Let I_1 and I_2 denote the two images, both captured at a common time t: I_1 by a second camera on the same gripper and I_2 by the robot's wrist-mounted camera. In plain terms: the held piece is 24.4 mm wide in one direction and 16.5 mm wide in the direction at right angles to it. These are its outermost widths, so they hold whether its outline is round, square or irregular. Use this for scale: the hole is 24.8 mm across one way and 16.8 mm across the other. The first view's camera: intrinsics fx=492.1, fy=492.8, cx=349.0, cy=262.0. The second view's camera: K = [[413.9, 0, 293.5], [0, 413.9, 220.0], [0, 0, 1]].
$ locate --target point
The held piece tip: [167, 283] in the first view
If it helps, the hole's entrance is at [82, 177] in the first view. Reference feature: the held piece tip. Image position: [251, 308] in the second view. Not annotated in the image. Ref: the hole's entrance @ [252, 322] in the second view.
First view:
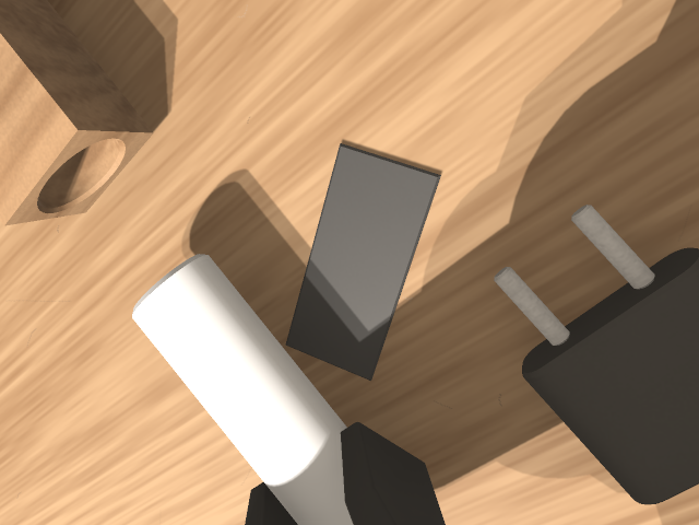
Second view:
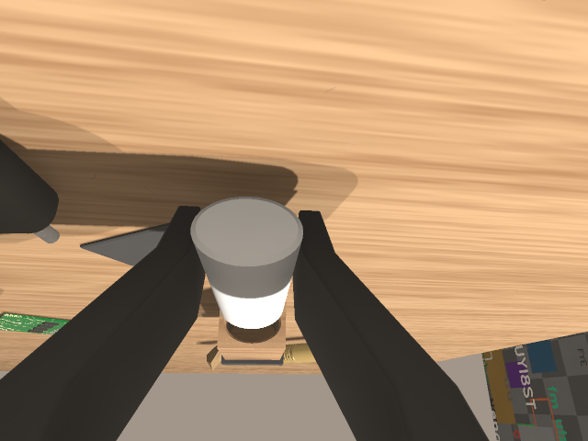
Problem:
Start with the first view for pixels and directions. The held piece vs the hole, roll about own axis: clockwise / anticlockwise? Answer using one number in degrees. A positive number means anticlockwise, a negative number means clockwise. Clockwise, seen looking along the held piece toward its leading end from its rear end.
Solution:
0
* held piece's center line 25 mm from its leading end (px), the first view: [235, 367]
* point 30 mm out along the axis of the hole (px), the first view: [163, 278]
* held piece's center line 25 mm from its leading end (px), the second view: [251, 292]
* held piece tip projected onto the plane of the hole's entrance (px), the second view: [252, 322]
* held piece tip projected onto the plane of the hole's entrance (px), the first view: [82, 177]
